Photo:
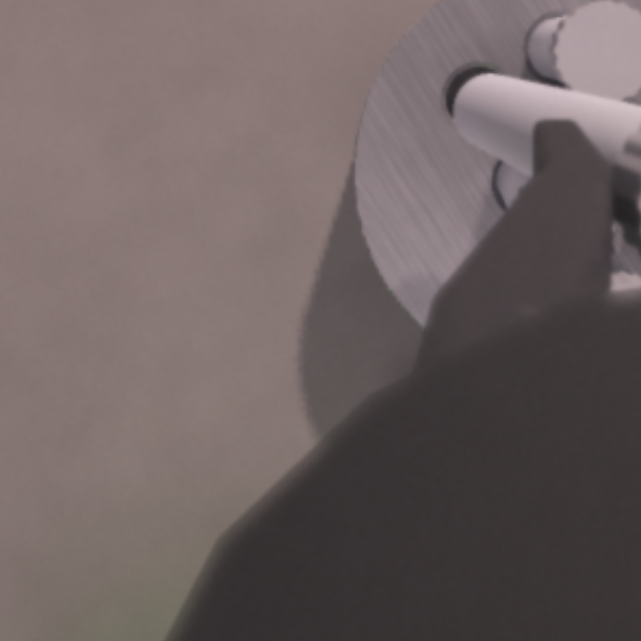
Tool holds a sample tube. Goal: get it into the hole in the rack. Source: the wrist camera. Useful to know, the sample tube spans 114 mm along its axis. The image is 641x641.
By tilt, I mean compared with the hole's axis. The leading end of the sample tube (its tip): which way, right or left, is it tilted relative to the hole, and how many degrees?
Left, 10°
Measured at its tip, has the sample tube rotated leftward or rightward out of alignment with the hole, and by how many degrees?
Leftward, 10°
